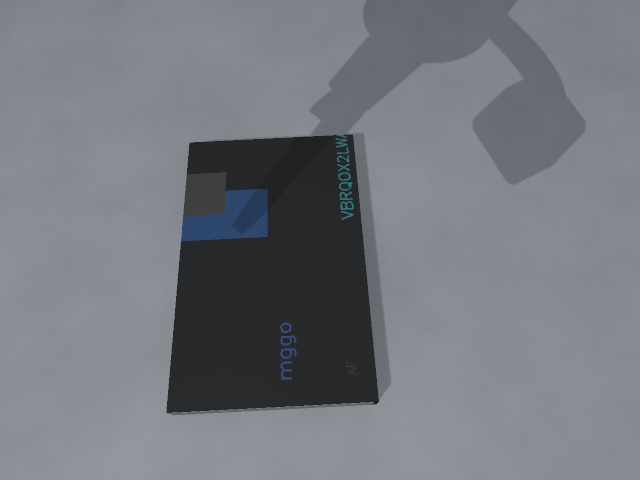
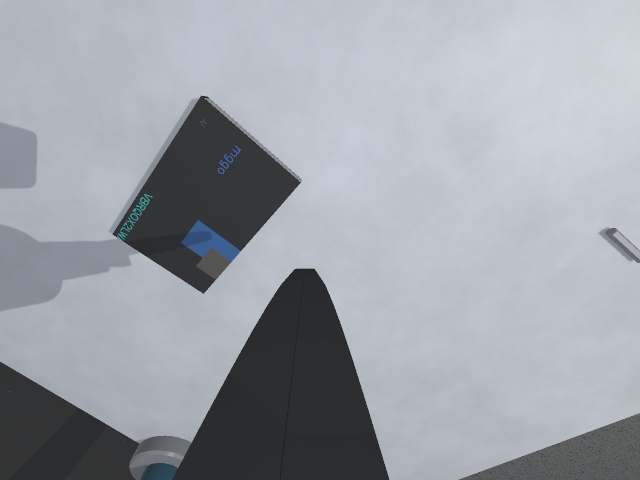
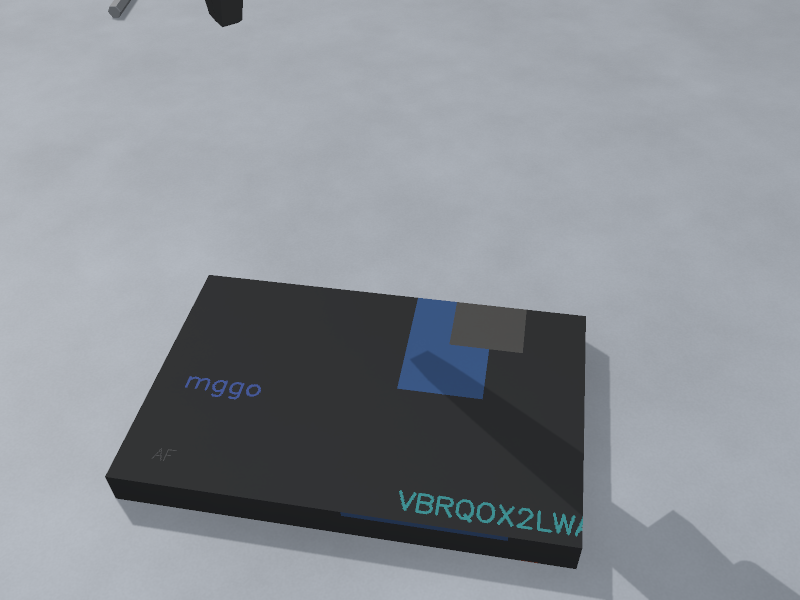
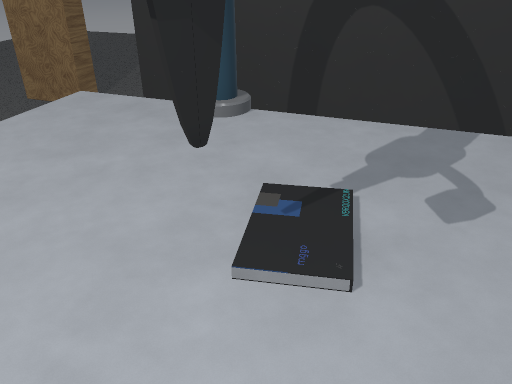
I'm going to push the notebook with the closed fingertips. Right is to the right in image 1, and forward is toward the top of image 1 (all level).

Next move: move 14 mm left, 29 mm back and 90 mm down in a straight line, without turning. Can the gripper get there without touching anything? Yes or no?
Yes
